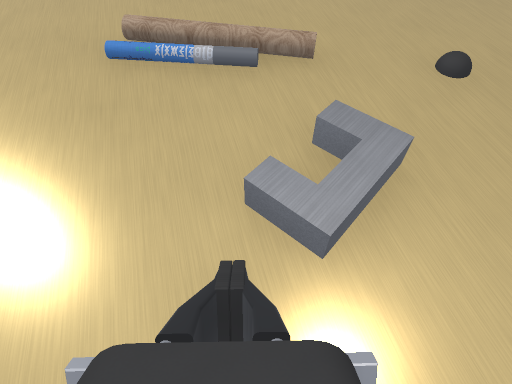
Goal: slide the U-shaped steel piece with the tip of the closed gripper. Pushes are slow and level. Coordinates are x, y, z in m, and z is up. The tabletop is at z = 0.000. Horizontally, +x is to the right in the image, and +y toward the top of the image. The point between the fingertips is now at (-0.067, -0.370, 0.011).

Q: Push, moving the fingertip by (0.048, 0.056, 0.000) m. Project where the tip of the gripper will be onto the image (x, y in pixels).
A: (316, 196)

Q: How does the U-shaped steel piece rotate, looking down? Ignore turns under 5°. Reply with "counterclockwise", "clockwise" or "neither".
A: neither
